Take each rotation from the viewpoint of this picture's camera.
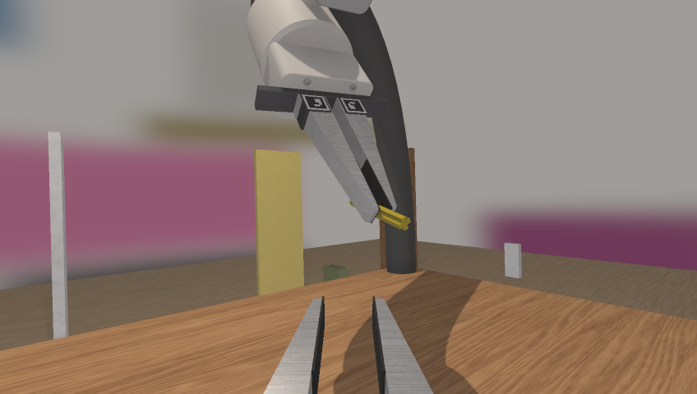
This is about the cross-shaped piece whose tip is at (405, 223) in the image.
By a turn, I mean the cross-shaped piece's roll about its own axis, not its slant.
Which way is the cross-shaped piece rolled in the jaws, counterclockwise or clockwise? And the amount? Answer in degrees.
25° counterclockwise
